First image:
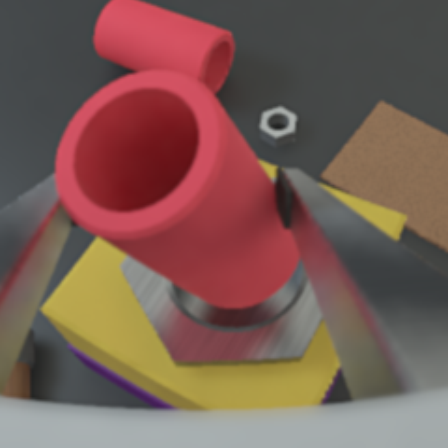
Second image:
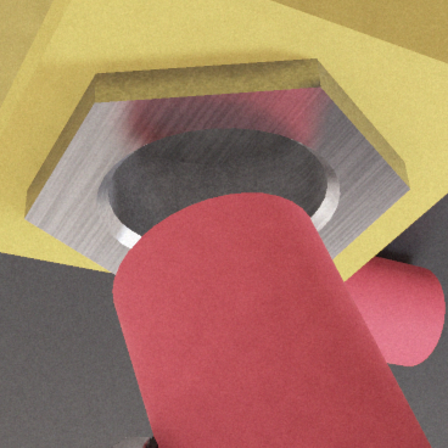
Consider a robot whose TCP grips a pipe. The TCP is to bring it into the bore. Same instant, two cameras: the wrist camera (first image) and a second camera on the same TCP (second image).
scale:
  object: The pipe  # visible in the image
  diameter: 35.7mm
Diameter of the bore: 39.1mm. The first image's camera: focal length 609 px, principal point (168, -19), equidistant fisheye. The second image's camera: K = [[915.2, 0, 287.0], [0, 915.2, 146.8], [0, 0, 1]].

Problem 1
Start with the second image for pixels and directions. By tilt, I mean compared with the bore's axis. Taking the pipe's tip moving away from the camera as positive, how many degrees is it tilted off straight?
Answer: 9°
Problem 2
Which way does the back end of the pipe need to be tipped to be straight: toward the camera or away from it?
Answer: The back end needs to be tipped away from the camera.
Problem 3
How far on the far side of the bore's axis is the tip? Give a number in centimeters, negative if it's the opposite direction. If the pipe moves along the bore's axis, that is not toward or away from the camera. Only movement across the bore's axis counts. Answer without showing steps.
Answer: 0.0
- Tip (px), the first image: (237, 245)
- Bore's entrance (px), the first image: (235, 264)
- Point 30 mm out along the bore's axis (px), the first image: (231, 216)
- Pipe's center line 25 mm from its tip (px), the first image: (206, 216)
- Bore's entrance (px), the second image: (219, 203)
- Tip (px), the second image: (217, 270)
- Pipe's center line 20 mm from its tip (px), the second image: (257, 366)
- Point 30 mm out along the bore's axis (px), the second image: (229, 361)
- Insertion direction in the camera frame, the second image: [-0.09, -0.79, 0.60]
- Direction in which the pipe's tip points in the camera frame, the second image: [-0.36, -0.65, 0.67]
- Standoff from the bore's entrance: 1.4 cm
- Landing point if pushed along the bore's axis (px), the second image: (214, 203)
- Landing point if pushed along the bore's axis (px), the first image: (239, 265)
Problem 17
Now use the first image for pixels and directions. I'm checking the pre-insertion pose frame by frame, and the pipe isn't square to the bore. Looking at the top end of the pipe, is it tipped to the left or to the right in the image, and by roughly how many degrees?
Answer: To the left, about 16°
